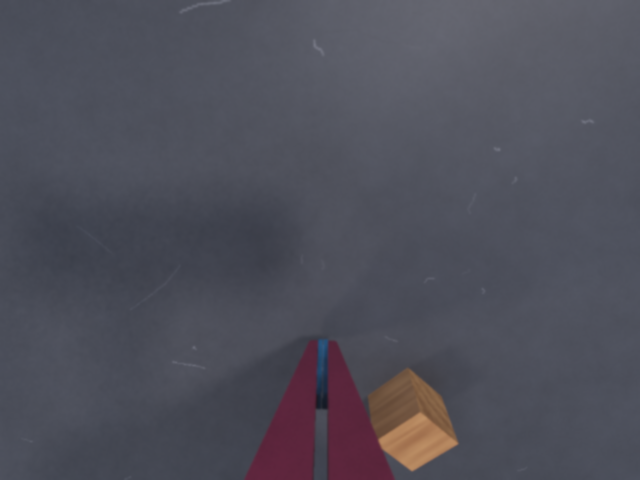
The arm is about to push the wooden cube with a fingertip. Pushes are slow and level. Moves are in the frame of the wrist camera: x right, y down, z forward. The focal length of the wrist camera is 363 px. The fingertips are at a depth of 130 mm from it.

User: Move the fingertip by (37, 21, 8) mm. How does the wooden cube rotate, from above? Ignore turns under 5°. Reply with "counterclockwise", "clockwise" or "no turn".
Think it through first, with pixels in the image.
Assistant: The push goes from (322, 346) to (419, 394).
In the image, it goes mostly right.
The center of mass is at (409, 417). Projected to the push's height, it's at (407, 407).
The push's line passes above the center of mass.
Pushing right, above the center of mass, turns it clockwise.
Answer: clockwise
